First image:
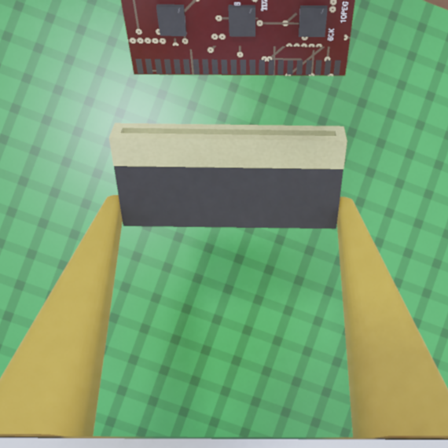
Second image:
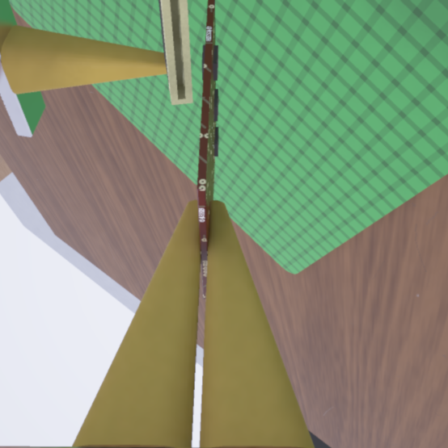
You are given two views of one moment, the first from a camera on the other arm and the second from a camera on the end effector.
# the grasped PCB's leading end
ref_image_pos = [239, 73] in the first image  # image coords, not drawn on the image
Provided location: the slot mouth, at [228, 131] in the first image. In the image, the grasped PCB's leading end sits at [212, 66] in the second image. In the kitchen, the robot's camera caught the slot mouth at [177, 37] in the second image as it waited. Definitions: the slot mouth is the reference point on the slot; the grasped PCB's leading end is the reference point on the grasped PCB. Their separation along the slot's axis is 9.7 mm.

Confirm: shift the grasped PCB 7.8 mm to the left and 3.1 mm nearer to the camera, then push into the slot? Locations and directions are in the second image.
No. Tilt the grasped PCB's tail end 10.0° to the right, pivoting on its leading end. Then make that move, and push it straight in.
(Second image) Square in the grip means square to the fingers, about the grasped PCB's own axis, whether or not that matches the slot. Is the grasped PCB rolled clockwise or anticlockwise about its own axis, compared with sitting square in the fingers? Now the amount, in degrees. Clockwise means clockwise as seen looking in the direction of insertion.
0.0°
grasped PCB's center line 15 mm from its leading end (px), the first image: [238, 8]
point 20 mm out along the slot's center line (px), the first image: [227, 41]
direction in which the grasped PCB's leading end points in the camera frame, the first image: [-0.01, 0.66, 0.75]
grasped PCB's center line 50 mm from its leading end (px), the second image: [205, 225]
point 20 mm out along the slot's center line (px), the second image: [186, 91]
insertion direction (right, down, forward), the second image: [-0.18, -0.84, 0.51]
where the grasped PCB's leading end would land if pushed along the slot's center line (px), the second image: [207, 41]
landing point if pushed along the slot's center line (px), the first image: [240, 114]
